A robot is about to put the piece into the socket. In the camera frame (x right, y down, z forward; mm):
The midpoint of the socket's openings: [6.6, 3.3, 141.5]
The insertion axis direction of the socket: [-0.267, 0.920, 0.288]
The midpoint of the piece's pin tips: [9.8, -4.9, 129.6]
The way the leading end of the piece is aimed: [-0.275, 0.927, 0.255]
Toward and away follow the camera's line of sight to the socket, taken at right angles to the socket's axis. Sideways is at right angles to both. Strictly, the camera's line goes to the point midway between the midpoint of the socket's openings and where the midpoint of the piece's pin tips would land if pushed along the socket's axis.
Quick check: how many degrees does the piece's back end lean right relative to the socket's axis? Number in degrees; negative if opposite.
+0.2

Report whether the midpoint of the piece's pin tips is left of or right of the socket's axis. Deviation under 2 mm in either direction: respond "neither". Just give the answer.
neither

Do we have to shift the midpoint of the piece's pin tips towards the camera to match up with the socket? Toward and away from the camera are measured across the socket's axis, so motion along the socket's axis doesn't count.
no

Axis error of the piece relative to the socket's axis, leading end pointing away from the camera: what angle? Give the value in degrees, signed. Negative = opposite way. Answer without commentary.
-2.0
